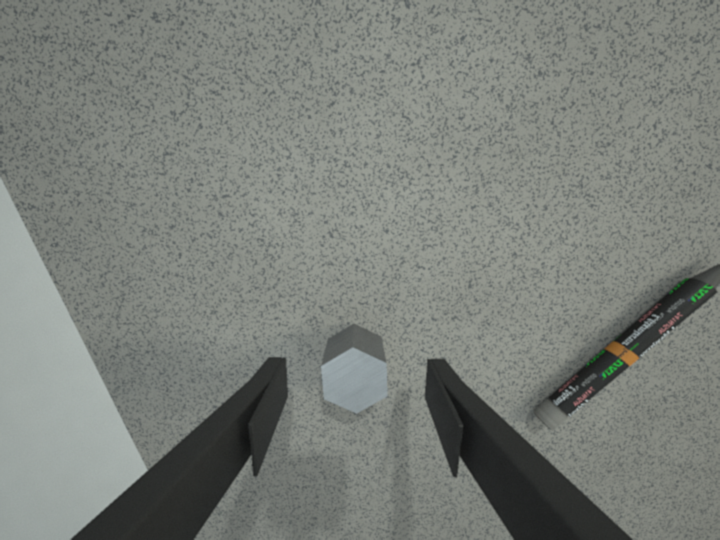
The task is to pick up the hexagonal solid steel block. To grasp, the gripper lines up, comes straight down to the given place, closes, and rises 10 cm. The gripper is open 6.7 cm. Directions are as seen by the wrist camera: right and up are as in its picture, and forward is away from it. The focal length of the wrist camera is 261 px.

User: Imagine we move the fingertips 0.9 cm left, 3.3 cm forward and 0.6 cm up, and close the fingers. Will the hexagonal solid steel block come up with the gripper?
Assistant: Yes
